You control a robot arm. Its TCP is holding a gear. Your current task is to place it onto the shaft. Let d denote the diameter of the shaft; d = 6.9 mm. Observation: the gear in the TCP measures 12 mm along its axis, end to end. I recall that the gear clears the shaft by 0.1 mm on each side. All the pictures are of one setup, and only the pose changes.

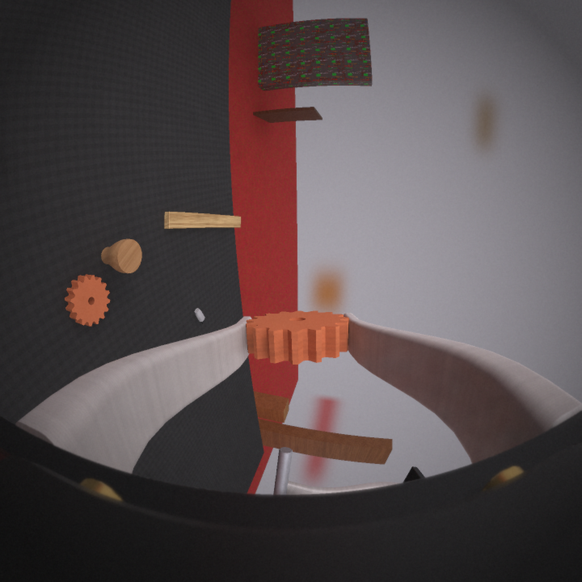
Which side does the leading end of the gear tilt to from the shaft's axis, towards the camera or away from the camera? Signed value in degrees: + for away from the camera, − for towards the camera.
10
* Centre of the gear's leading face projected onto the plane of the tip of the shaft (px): [284, 455]
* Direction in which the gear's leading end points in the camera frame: [0.04, 1.00, 0.09]

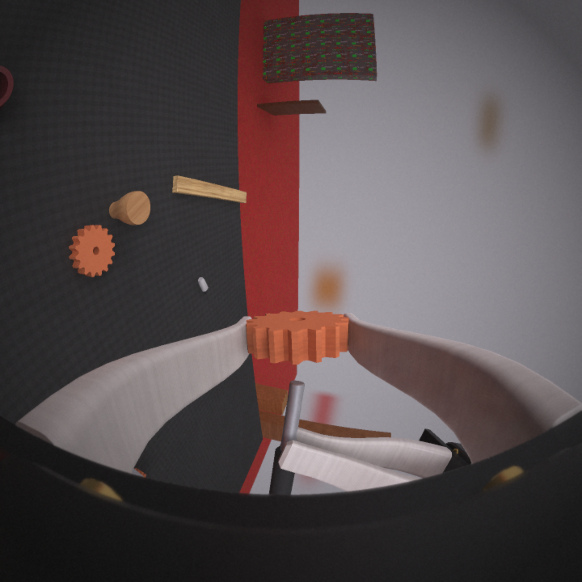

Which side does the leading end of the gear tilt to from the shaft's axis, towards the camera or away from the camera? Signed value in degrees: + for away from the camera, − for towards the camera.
9
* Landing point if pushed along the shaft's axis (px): [293, 382]
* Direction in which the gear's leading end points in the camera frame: [0.04, 1.00, 0.09]

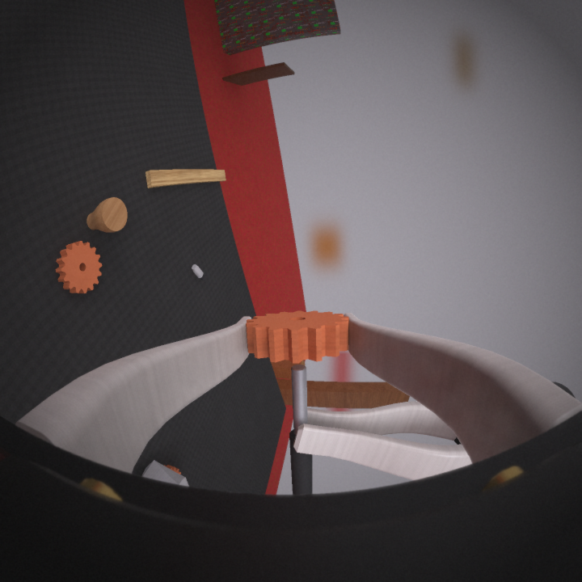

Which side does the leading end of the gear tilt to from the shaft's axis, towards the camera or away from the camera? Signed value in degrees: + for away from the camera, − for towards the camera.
0
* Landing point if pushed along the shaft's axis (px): [298, 366]
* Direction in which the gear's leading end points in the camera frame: [0.04, 1.00, 0.08]

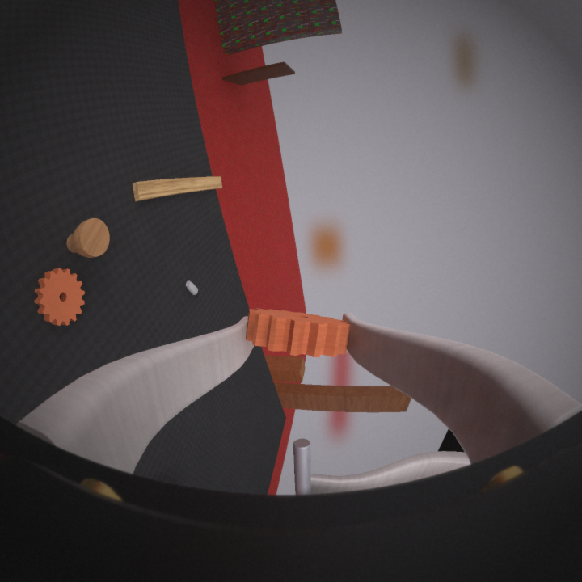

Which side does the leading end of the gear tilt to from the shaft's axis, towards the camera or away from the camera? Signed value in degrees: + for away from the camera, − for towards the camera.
-5
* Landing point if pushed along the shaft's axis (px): [298, 410]
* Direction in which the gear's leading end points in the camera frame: [-0.13, 0.99, 0.00]

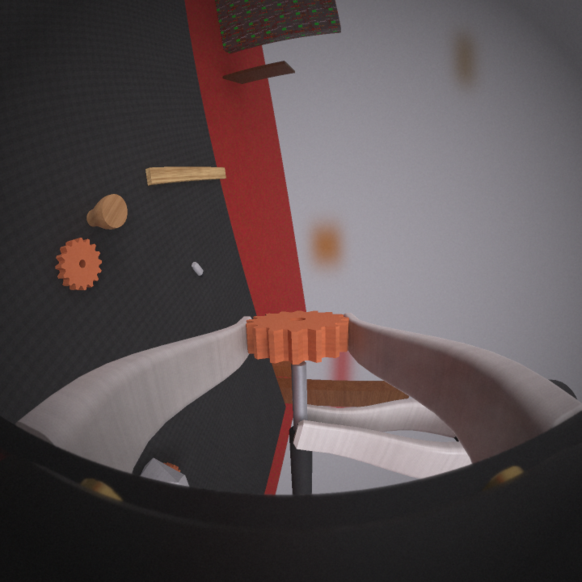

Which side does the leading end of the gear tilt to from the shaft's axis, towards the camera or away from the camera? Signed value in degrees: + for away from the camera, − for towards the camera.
0
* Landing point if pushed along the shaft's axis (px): [298, 362]
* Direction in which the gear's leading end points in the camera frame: [0.04, 1.00, 0.09]

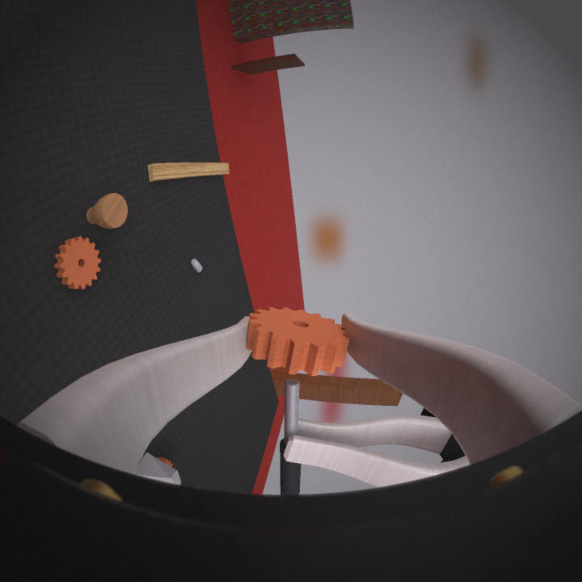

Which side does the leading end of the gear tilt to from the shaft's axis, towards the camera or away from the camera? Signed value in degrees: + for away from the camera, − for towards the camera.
6
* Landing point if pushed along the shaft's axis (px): [294, 381]
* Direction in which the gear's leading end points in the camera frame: [-0.18, 0.96, 0.21]

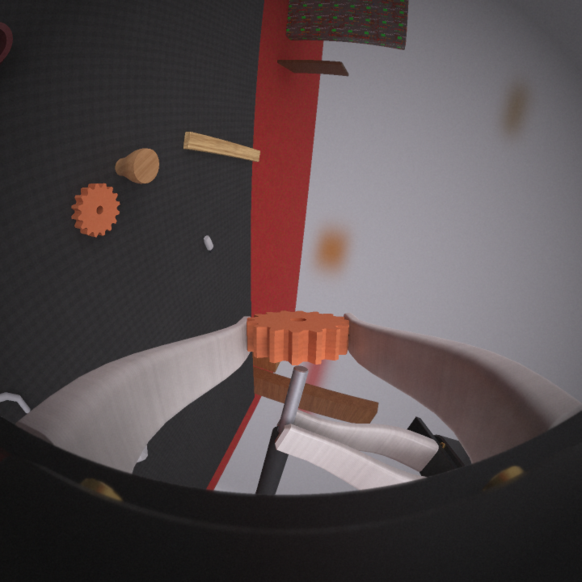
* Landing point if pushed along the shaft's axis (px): [292, 366]
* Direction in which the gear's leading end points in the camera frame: [-0.02, 0.99, 0.10]

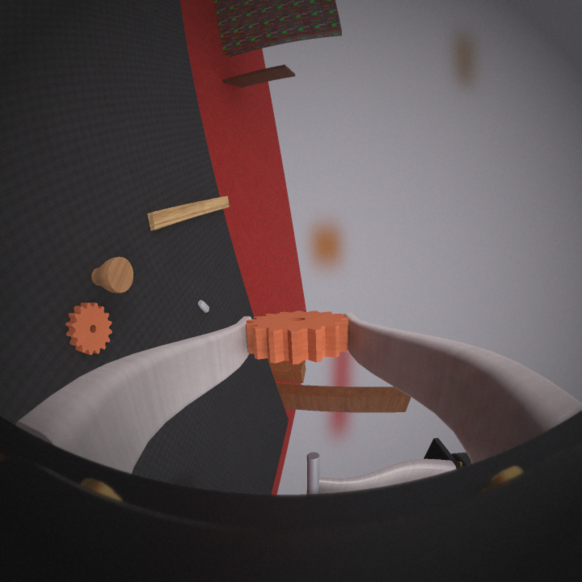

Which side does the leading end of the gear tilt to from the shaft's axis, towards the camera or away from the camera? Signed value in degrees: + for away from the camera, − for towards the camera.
0
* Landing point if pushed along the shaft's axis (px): [301, 456]
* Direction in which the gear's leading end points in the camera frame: [0.04, 1.00, 0.09]
